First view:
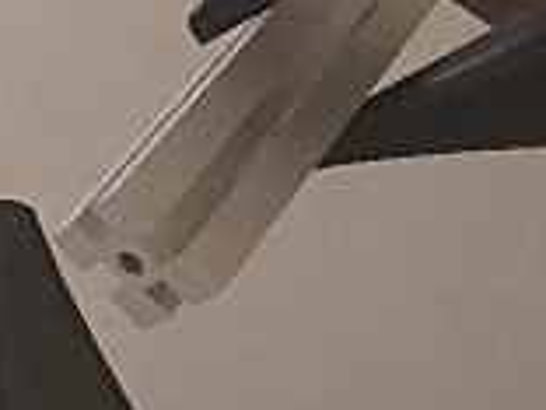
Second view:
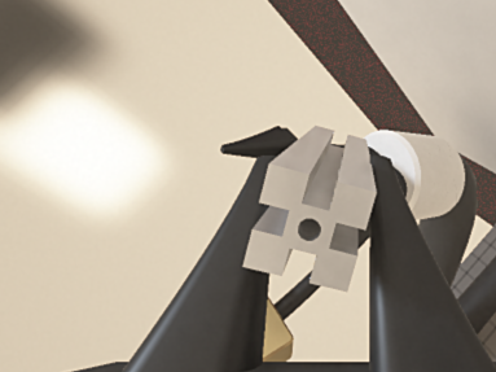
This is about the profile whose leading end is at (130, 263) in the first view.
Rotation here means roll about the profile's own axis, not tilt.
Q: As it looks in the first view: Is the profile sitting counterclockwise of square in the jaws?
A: yes

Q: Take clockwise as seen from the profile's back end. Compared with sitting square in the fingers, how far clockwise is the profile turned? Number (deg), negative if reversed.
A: 16

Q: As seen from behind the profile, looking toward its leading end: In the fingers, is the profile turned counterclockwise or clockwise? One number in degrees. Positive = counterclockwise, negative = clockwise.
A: -16
